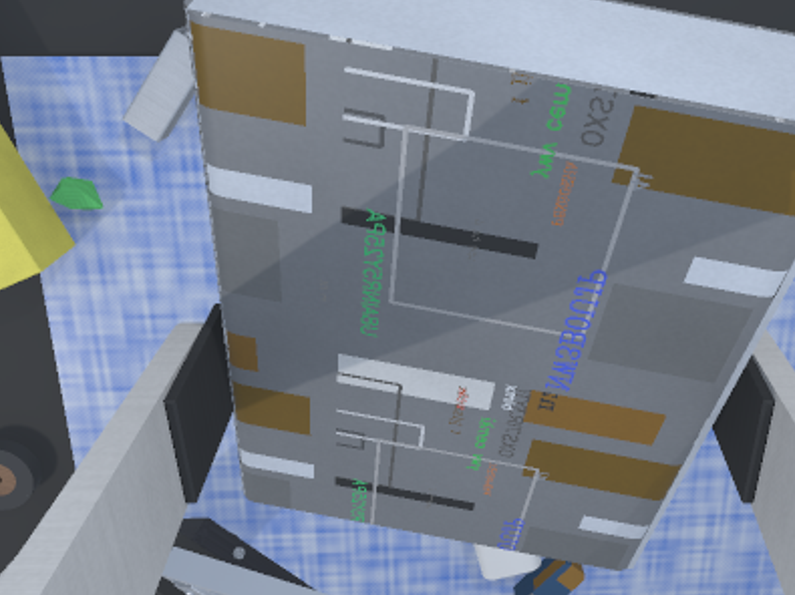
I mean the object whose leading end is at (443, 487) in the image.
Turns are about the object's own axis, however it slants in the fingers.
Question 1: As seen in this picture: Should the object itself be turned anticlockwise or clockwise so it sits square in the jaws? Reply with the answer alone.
anticlockwise
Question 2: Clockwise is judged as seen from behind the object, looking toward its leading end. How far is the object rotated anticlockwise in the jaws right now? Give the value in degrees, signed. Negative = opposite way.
-8
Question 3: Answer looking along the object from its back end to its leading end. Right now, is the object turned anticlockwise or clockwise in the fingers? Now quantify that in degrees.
8 deg clockwise
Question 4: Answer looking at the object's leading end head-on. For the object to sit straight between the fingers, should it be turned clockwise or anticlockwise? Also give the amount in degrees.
8 deg clockwise
